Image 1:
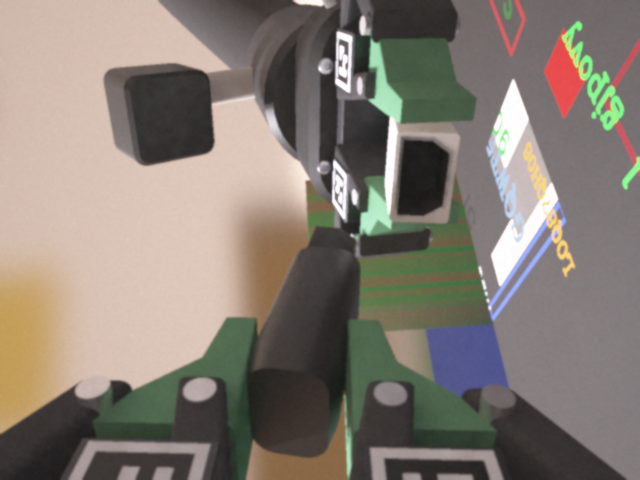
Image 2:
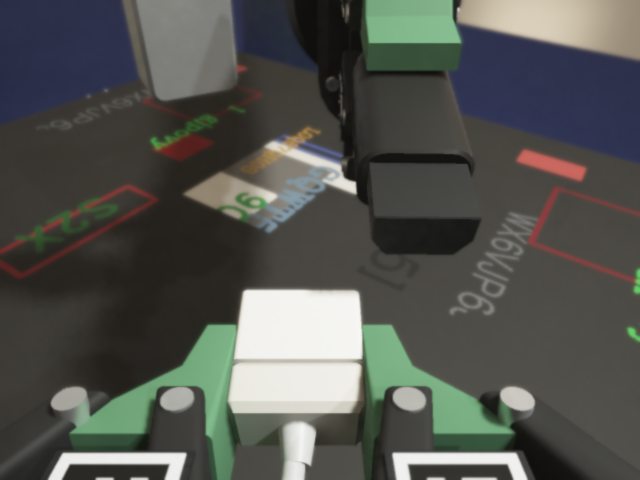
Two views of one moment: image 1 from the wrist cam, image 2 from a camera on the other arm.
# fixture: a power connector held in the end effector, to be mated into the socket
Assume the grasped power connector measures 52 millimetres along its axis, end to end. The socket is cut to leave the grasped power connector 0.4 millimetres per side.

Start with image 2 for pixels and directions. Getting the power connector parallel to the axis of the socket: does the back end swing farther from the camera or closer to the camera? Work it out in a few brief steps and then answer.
Leading end at (423, 237)
50 mm back along its center line: (396, 78)
If it were straight, that would be at (393, 98)
The difference has a component of 19.6 px closer to the camera
At about 3.82 px/mm, that's 19.6 / 3.82 = 5.1 mm
Its back end leans asin(5.1 / 50) = 6° that way, so its leading end points farther from the camera
Final answer: farther

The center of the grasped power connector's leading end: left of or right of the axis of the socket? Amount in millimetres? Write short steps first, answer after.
Leading end at (423, 237), socket at (301, 314)
Gap along the axis ≈ 1.3 mm
Pushed straight in, it lands at (424, 242)
Its miss has a component of 127.6 px right
Scale that way ≈ 5.4 px/mm
Offset = 127.6 / 5.4 = 23.6 mm
Final answer: 23.6 mm right

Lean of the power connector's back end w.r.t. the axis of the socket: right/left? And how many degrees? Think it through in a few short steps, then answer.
Leading end at (423, 237)
50 mm back along its center line: (396, 78)
If it were straight, that would be at (393, 98)
The difference has a component of 3.3 px right
At about 4.16 px/mm, that's 3.3 / 4.16 = 0.8 mm
Its back end leans asin(0.8 / 50) = 1° that way, so its leading end points left
Final answer: 1 degree right

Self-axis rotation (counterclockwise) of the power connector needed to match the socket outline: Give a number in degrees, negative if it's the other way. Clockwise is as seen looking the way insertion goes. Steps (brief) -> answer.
Across its leading end, its midline runs from (371, 236) to (475, 238)
Matched to the socket, that would run from (371, 237) to (475, 237)
So it's rolled about 1° counterclockwise
Final answer: -1

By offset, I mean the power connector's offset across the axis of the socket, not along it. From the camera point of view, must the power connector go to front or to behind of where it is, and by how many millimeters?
To behind, 17.5 mm

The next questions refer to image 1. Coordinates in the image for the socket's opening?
(423, 179)

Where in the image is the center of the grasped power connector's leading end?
(335, 259)

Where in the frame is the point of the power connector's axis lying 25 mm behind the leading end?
(318, 316)

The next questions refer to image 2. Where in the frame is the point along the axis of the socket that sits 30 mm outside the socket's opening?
(304, 215)

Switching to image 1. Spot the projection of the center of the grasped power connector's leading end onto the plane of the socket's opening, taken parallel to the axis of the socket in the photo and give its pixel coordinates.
(336, 256)

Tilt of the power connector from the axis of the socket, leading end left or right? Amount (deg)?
6 degrees right

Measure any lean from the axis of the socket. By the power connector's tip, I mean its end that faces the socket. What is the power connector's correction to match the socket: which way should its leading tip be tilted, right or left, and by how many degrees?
Left, 6 degrees

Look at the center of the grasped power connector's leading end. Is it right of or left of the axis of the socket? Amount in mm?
22.4 mm left

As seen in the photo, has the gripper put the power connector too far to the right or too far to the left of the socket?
It has put it too far to the left.
